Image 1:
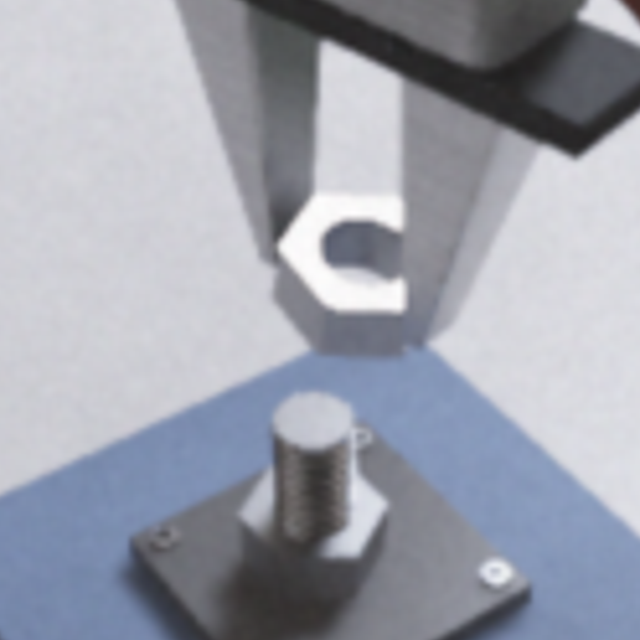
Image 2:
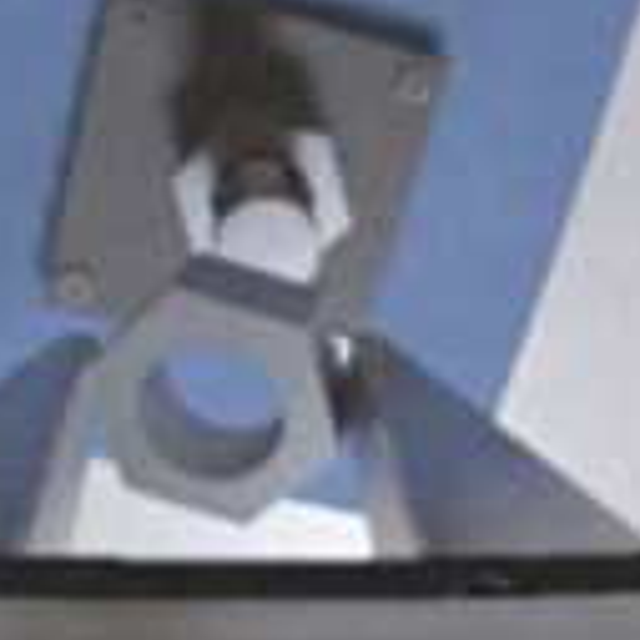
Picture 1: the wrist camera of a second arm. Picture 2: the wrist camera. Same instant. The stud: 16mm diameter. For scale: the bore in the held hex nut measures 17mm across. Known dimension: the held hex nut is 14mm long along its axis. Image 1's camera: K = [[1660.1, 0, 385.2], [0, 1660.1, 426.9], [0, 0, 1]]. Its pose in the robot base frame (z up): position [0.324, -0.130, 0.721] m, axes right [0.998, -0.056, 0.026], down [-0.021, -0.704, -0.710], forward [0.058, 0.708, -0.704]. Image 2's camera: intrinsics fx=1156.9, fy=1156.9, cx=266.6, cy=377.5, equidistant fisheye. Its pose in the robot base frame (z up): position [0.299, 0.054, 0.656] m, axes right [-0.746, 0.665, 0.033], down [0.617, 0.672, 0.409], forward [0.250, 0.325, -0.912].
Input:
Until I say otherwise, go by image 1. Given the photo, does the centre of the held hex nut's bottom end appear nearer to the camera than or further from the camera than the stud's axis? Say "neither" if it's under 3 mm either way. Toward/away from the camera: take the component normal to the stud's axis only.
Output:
neither
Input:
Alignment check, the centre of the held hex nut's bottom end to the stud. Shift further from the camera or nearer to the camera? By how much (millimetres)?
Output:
Nearer, 1.0 mm
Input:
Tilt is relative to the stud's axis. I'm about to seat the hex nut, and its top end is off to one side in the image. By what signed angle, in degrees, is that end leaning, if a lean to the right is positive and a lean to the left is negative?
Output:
8°
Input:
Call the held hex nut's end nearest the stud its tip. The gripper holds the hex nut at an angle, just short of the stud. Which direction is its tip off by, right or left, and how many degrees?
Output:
Left, 8 degrees
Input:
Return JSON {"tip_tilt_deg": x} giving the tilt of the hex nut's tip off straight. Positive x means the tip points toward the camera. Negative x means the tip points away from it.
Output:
{"tip_tilt_deg": -8}
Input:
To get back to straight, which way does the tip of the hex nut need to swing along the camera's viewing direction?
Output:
Toward the camera
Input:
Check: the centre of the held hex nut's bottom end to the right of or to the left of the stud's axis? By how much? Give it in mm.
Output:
Right, 7.2 mm
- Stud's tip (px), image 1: (312, 419)
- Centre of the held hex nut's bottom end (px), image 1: (352, 303)
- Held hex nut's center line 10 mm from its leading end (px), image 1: (362, 265)
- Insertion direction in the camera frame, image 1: [-0.03, 0.71, 0.70]
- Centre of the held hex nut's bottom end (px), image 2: (234, 365)
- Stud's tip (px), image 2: (267, 249)
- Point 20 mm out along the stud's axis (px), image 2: (272, 299)
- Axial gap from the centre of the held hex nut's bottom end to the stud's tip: 28.1 mm
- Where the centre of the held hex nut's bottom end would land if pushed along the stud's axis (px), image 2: (232, 286)
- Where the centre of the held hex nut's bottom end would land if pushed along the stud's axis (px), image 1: (351, 415)
